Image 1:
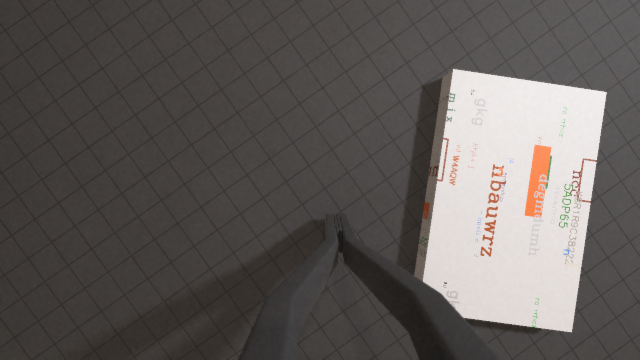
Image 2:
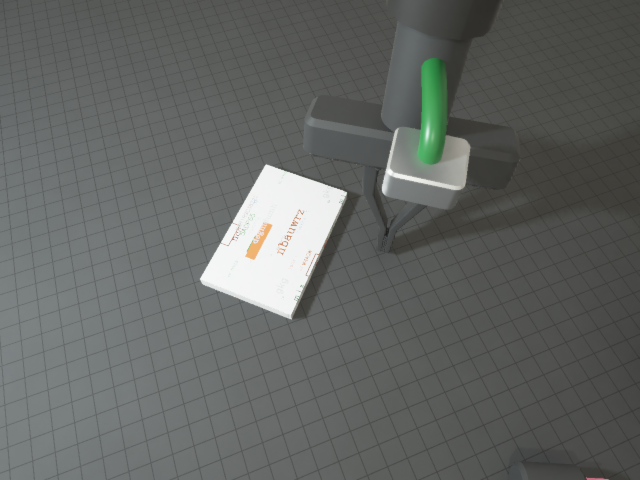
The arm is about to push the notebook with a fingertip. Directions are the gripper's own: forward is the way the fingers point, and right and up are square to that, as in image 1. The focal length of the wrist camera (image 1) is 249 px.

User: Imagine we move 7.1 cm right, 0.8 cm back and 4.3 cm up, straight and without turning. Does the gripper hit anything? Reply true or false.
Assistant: false
